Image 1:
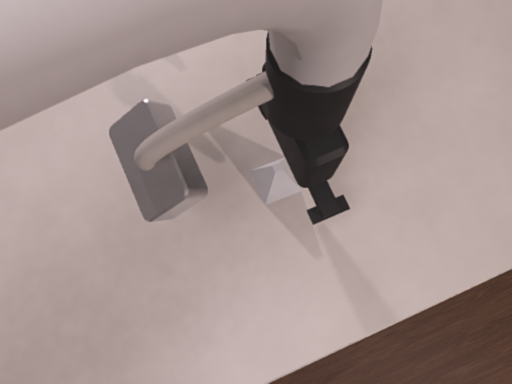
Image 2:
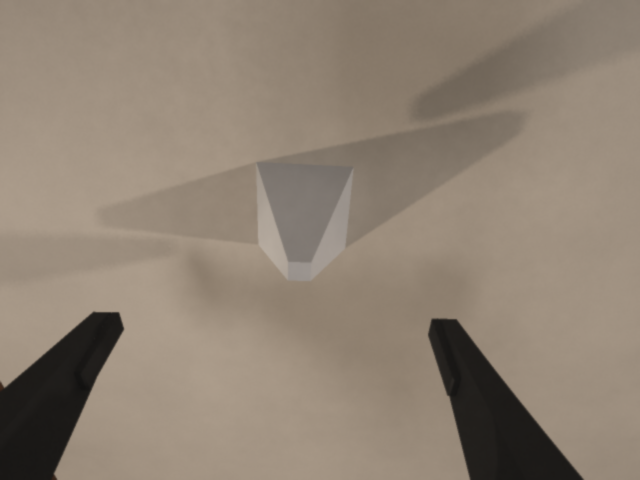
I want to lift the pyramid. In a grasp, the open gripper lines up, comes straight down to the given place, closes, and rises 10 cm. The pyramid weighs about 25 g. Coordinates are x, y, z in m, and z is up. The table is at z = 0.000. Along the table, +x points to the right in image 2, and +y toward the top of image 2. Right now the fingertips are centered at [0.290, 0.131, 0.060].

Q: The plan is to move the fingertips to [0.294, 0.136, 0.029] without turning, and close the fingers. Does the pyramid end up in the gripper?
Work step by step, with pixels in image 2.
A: Open fingertips: [163, 250] and [422, 256]
Their height above the table: 0.029 m
Way in: clear.
The fingers overlap it by 0.016 m from their tips.
Width at the pads: 0.017 m
Once gripped, the pads press on it about 20° from head-on.
Weight: about 25 g
Center of mass: [302, 224], 0.004 m horizontally from the middle of where it's gripped
The pads can hold that.
Answer: Yes
